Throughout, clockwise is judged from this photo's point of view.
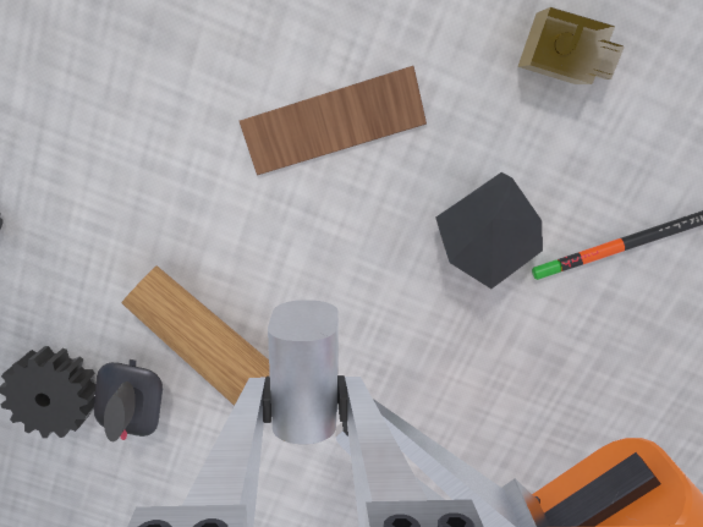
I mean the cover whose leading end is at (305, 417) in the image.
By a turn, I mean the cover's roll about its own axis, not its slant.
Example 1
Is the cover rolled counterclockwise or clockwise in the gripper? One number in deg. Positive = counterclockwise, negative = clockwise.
-5
